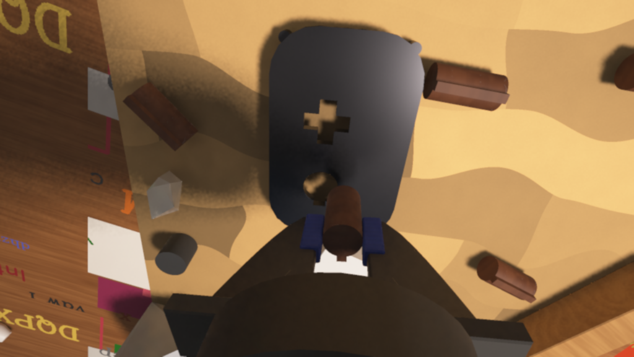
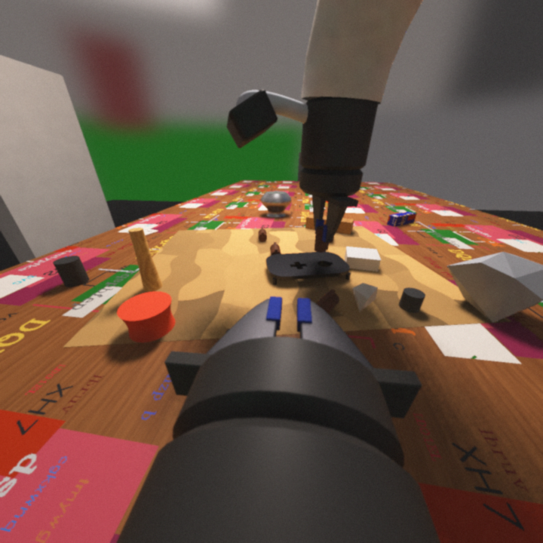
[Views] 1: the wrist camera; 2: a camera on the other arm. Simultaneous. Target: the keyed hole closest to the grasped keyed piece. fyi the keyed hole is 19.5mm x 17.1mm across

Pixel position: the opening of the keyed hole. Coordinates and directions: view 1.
(320, 187)
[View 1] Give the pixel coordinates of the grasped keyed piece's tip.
(343, 199)
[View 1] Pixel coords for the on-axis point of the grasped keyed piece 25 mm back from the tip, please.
(342, 234)
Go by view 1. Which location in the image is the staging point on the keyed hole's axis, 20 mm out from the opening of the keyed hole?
(318, 210)
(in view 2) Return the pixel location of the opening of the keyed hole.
(324, 263)
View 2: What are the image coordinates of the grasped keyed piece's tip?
(320, 249)
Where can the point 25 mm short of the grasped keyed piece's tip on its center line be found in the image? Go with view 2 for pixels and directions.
(322, 231)
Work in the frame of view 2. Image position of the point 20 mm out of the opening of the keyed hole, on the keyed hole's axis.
(326, 248)
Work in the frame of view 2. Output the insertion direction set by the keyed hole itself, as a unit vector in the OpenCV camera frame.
[0.00, 0.88, 0.47]
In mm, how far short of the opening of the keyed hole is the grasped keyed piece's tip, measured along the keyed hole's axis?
14.2 mm
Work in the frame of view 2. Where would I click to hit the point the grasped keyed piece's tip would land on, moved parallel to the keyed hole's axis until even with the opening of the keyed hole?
(319, 260)
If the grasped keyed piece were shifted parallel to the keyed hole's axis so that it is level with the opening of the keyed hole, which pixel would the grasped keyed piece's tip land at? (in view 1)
(343, 184)
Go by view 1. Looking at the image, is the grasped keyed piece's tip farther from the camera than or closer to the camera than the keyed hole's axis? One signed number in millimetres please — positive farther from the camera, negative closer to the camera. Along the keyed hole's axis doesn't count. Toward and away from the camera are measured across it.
-2.5
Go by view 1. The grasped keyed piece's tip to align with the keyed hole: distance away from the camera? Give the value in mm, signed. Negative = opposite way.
2.5
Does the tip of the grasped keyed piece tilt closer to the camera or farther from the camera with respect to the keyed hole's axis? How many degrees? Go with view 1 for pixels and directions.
Farther, 2°
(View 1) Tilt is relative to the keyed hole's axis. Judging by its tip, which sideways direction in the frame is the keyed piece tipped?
Right
